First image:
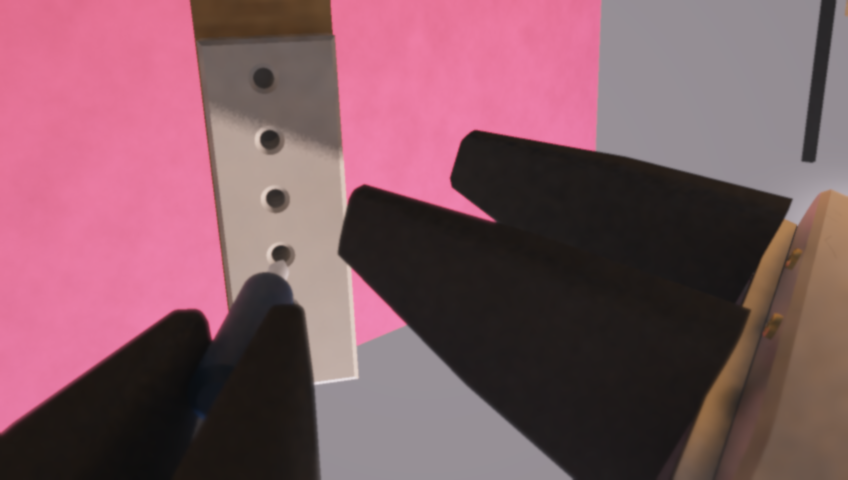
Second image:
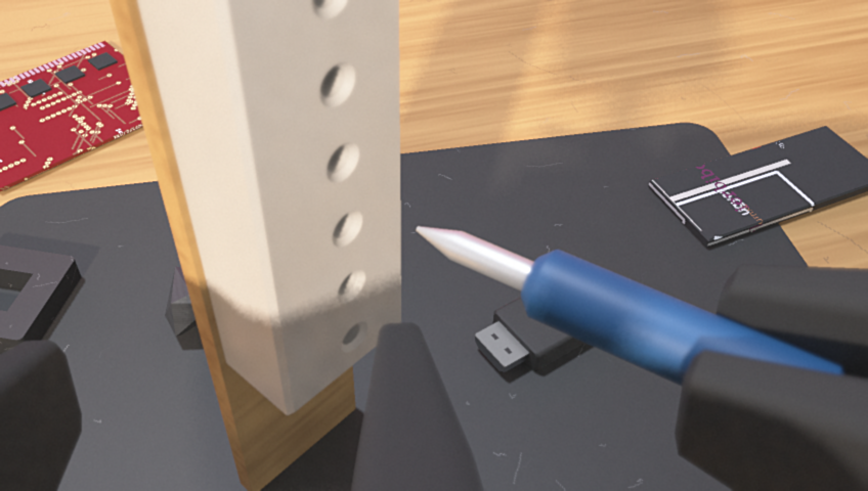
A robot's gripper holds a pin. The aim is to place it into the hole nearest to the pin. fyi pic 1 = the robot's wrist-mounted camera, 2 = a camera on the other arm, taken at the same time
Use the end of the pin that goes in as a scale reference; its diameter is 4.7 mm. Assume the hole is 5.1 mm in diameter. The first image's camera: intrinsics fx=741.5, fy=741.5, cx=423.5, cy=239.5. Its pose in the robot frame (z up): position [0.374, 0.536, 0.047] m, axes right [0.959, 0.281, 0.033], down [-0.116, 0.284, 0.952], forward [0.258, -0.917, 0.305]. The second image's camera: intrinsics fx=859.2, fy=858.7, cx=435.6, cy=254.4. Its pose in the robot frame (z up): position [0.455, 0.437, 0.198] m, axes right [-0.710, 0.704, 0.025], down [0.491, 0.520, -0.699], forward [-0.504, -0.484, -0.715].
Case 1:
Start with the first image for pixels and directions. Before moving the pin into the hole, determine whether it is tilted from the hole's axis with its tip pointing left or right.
Right
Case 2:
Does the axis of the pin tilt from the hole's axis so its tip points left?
No
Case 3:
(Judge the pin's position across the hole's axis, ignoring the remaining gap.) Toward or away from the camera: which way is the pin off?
Toward the camera
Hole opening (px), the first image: [281, 255]
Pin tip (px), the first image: [282, 261]
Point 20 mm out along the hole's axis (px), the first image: [285, 281]
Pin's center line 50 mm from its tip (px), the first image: [240, 357]
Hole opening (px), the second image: [342, 162]
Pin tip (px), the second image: [417, 228]
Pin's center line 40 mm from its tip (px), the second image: [657, 332]
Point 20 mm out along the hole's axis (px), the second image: [433, 220]
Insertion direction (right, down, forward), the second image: [-0.74, -0.49, 0.46]
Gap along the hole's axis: 16.6 mm
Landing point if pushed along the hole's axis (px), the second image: [344, 180]
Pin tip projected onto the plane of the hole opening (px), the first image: [279, 241]
